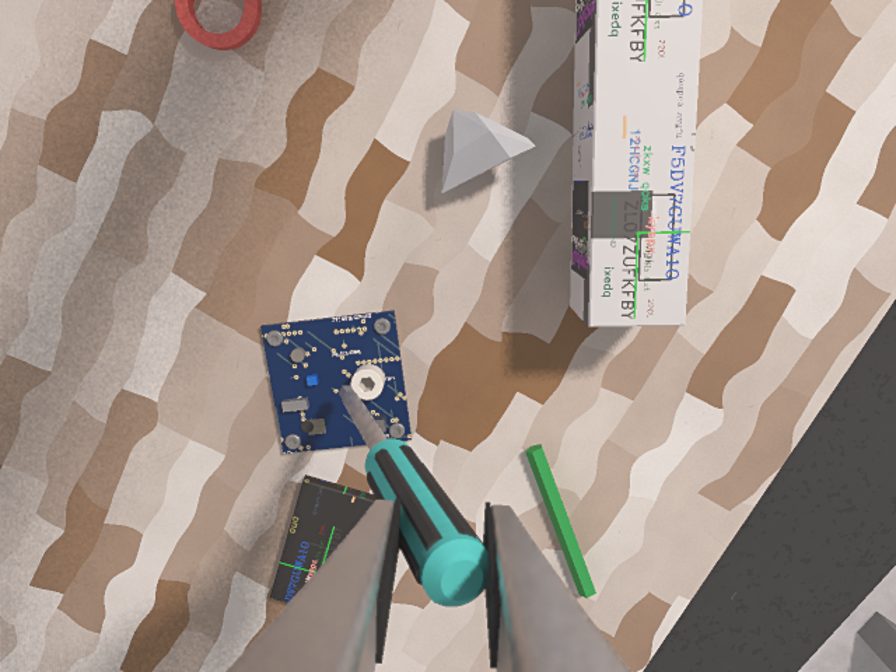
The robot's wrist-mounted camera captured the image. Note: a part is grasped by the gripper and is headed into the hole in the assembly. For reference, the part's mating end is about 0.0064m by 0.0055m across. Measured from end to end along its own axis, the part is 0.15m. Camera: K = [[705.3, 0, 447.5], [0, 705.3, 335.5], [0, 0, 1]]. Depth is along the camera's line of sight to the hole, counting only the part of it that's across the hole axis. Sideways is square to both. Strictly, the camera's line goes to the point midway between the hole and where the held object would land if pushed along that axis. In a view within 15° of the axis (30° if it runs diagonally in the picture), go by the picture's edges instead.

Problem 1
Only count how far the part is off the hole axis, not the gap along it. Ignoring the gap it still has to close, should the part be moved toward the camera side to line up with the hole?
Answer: Yes

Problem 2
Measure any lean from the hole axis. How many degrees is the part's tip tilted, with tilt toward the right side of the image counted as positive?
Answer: -15°

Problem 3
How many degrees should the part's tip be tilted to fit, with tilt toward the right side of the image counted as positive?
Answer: 15°

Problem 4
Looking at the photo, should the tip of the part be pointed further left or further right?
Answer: It should be pointed further right.

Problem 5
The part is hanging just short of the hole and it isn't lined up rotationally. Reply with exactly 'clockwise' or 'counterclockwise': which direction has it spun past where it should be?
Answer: clockwise

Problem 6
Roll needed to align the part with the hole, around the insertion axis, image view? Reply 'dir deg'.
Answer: ccw 9

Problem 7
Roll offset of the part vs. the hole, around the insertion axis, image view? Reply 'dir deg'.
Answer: cw 9

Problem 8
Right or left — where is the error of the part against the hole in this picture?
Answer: Left

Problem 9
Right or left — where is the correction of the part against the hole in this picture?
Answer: Right

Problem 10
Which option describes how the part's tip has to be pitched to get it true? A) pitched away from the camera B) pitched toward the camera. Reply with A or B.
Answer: B
